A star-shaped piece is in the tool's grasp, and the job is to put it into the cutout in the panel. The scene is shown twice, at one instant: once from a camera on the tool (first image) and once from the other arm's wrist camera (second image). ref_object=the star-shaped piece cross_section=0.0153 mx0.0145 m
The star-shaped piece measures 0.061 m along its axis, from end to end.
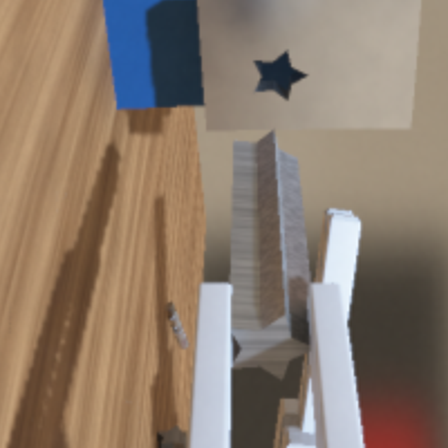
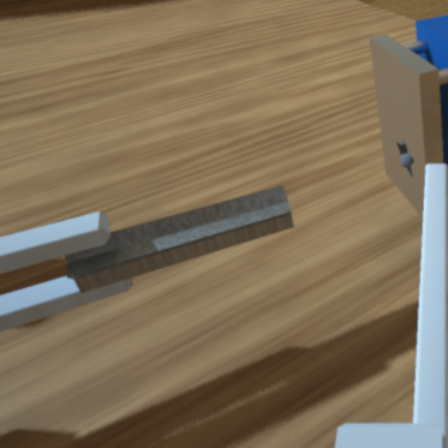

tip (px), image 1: (262, 158)
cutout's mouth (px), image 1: (278, 76)
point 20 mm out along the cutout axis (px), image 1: (279, 110)
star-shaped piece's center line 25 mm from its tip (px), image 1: (264, 222)
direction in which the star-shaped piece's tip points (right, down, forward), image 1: [0.00, -0.62, 0.78]
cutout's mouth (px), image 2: (405, 157)
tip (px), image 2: (287, 204)
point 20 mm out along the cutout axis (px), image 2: (353, 173)
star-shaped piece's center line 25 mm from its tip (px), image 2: (207, 227)
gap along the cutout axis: 44 mm
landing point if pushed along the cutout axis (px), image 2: (406, 166)
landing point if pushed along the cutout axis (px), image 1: (262, 75)
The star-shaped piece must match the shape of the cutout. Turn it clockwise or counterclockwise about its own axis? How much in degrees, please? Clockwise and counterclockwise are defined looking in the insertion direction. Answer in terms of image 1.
2° counterclockwise
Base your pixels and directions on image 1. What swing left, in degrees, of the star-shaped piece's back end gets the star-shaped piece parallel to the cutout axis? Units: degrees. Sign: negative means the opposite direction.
1
